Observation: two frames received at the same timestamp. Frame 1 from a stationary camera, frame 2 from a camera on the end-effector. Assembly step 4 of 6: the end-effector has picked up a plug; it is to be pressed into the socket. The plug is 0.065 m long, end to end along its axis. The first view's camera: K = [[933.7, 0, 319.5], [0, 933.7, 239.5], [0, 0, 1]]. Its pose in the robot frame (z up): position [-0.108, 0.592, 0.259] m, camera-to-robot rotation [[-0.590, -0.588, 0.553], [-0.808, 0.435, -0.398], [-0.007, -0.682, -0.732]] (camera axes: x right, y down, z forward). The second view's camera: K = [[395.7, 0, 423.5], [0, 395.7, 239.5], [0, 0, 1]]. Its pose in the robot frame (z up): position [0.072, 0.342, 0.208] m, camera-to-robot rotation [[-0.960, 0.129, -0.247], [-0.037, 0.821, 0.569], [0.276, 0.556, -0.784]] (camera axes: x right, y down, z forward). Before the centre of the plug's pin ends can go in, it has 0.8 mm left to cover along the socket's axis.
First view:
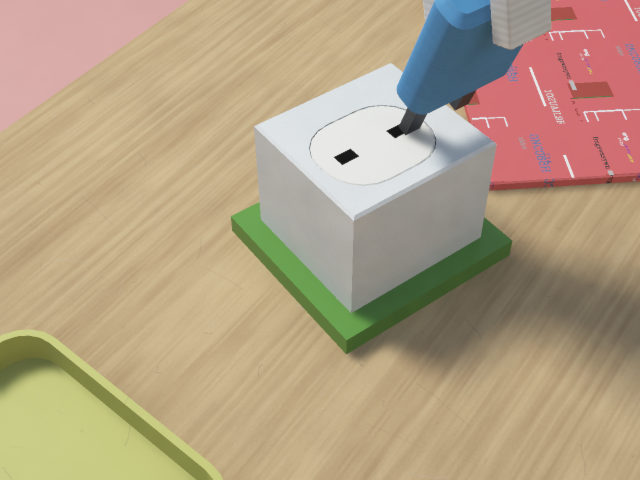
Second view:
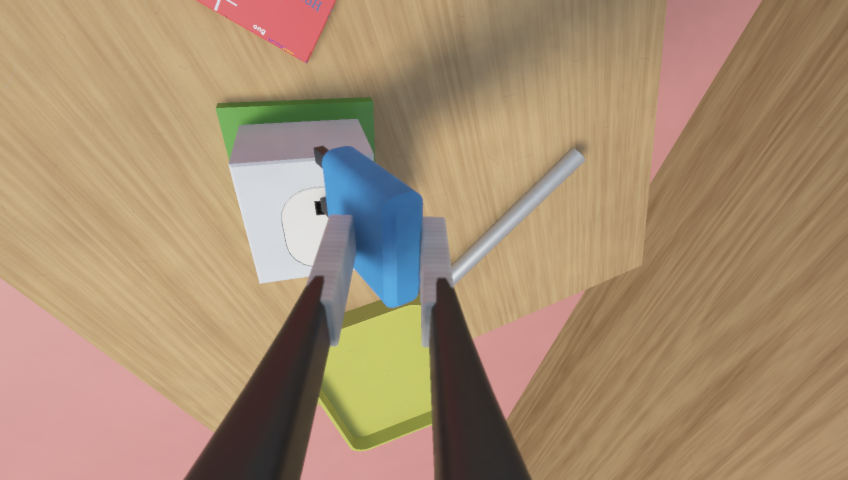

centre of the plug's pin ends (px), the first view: [433, 115]
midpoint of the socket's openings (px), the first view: [372, 143]
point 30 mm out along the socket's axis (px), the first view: [376, 69]
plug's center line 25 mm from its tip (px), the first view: [457, 70]
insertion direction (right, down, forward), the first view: [0.01, 0.68, 0.73]
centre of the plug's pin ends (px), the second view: [321, 179]
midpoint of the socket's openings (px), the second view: [323, 229]
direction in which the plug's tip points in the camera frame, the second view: [-0.58, -0.48, 0.66]
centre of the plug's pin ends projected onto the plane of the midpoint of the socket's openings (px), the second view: [321, 178]
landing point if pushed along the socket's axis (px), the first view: [433, 117]
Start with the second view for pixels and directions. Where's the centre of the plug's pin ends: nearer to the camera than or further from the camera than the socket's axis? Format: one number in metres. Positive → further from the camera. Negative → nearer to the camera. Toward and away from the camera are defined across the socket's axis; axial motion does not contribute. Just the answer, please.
-0.0247
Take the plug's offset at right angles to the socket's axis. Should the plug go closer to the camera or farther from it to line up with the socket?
Farther
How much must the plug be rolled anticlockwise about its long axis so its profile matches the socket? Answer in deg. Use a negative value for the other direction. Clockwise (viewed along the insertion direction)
0
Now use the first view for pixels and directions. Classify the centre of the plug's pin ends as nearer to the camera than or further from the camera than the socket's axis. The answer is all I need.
further
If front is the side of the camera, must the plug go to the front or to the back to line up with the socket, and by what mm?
To the front, 15.4 mm.
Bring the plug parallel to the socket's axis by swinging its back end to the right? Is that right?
no
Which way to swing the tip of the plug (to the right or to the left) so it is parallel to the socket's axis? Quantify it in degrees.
13° right
